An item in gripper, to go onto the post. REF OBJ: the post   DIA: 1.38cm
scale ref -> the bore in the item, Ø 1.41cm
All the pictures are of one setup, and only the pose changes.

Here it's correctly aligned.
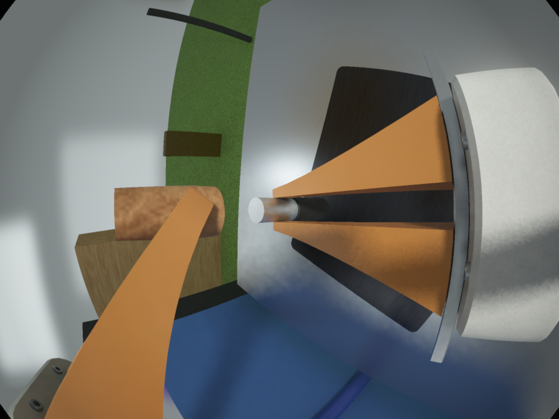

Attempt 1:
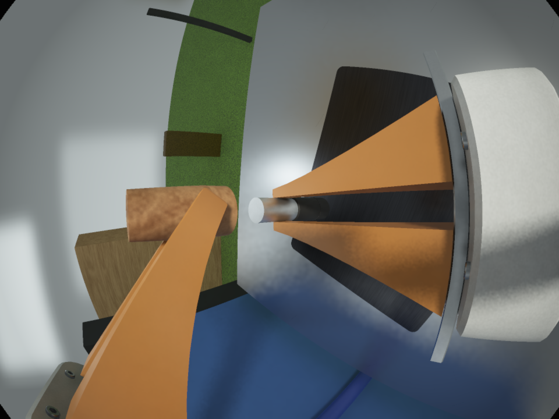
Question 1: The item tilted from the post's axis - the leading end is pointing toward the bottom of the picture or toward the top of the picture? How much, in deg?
up, 1 deg

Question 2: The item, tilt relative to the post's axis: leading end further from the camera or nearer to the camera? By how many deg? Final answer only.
0 deg

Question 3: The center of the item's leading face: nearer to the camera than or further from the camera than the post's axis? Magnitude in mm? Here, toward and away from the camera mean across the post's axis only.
nearer, 2.0 mm
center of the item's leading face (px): [224, 210]
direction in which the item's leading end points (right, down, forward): [0.72, -0.05, 0.69]

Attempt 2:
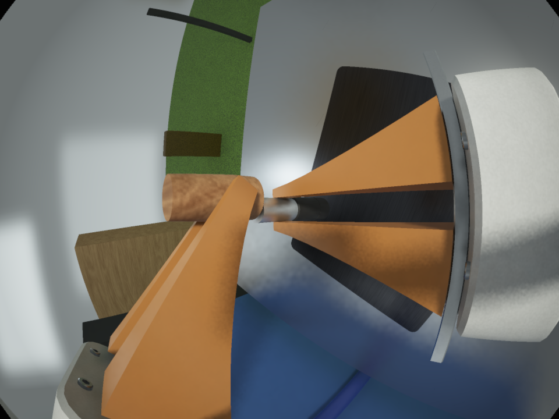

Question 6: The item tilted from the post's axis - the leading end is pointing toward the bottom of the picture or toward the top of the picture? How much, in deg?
0 deg

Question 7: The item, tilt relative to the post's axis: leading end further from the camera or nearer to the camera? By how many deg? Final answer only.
0 deg

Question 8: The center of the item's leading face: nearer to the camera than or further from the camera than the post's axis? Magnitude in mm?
further, 1.9 mm
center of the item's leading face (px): [250, 198]
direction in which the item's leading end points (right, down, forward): [0.72, -0.03, 0.70]

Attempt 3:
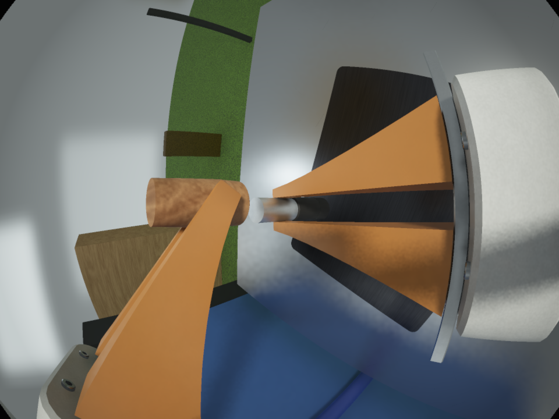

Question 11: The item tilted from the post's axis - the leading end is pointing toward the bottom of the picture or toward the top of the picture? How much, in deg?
down, 1 deg

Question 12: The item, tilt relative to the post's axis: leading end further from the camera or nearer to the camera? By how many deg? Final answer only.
further, 3 deg

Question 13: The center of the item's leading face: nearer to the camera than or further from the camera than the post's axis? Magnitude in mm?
further, 4.3 mm
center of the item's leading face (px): [236, 203]
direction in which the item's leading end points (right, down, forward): [0.68, -0.01, 0.74]

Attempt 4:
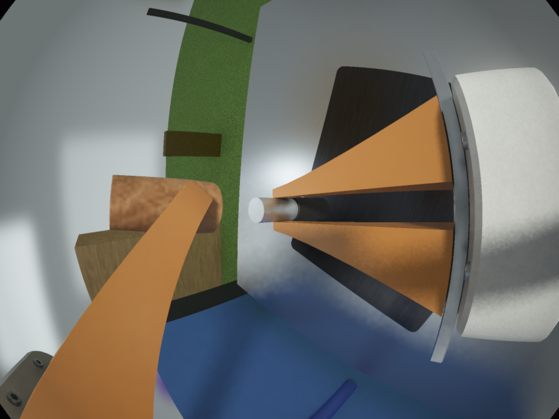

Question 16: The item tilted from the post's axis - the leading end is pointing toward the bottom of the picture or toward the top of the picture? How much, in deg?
down, 4 deg

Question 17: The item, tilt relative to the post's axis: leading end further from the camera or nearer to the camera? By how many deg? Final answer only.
further, 3 deg

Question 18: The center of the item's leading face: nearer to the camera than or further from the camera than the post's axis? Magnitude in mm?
nearer, 0.3 mm
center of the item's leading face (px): [210, 208]
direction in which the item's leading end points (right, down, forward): [0.67, 0.04, 0.74]
